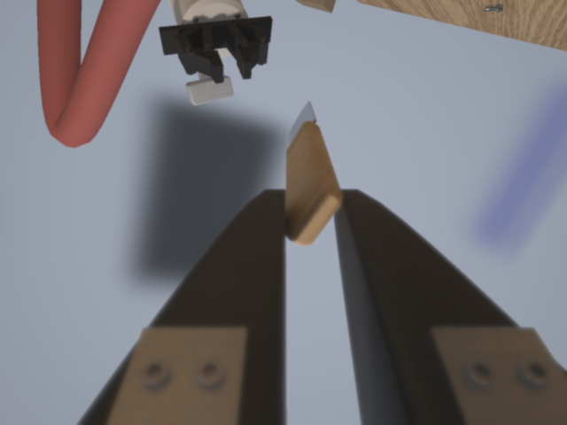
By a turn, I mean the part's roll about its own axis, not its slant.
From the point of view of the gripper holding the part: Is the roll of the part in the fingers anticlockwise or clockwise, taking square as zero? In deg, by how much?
clockwise, 31 degrees
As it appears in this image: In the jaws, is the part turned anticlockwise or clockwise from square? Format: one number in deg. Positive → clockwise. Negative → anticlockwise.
+31
